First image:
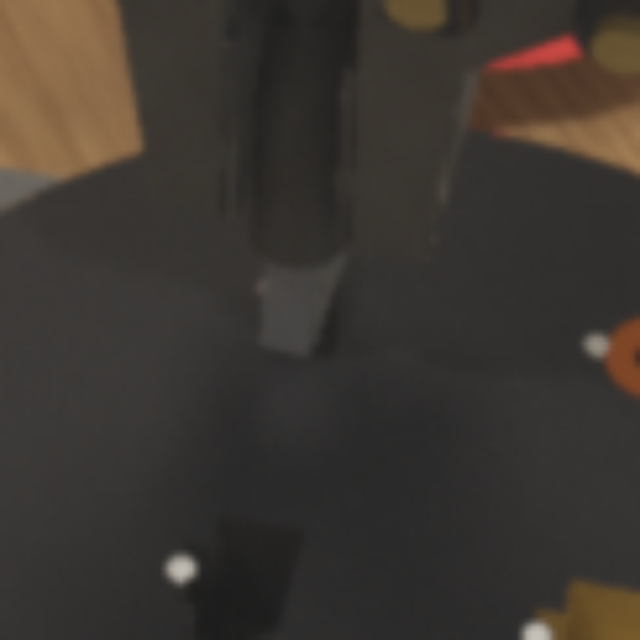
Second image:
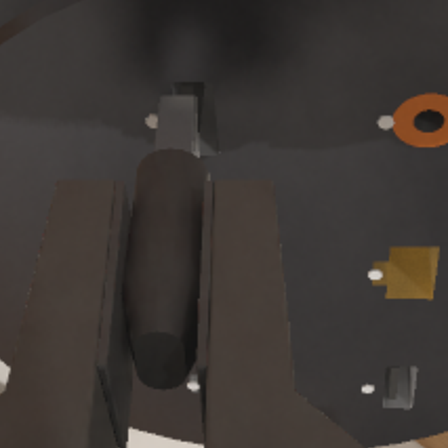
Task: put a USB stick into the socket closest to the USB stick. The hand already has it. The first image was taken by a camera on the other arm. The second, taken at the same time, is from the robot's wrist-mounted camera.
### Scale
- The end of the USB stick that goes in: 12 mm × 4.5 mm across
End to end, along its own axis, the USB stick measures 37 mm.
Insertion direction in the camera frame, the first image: [-0.02, 0.70, 0.71]

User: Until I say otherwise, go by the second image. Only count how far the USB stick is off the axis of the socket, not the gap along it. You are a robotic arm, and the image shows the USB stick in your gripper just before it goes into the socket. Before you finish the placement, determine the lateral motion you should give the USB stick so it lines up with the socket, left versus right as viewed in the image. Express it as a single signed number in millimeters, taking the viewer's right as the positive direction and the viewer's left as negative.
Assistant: +1.8 mm

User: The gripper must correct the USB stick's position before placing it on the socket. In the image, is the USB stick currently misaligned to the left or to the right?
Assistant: To the left
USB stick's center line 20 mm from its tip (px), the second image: [170, 243]

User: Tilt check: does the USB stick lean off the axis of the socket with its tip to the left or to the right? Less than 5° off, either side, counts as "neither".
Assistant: neither
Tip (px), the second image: [180, 131]
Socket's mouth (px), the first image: [328, 300]
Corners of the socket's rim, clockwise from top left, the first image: [316, 242], [372, 252], [341, 360], [283, 350]

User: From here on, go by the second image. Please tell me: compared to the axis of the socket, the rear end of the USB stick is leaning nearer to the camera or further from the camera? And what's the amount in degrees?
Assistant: 4° nearer

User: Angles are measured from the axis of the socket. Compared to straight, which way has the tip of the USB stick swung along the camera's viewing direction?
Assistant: Away from the camera
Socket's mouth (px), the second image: [196, 120]
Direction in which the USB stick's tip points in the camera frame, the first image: [-0.07, 0.74, 0.67]
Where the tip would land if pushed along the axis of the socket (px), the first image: [302, 309]
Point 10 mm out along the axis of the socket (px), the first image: [328, 226]
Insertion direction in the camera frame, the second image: [0.04, -0.74, 0.67]

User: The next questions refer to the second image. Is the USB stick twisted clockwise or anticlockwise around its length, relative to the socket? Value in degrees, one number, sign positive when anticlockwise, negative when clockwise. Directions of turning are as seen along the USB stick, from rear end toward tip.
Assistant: -2

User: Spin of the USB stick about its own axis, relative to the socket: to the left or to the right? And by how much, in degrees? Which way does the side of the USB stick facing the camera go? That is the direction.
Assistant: 2° right

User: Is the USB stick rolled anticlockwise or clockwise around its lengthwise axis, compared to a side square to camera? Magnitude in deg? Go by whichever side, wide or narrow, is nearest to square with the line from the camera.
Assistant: 7° anticlockwise
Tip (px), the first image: [302, 304]
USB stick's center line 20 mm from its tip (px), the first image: [314, 140]

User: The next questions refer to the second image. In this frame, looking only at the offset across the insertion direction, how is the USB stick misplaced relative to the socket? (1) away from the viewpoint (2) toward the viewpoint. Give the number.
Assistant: 1

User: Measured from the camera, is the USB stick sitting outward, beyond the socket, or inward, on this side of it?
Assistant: Outward
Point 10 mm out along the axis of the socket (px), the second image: [189, 176]
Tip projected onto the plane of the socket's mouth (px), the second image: [181, 128]
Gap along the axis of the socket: 0.6 mm

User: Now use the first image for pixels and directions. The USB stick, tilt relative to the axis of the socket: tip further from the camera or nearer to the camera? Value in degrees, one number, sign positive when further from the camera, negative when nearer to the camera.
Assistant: -3

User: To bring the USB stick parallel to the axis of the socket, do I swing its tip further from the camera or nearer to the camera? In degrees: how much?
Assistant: 3° further
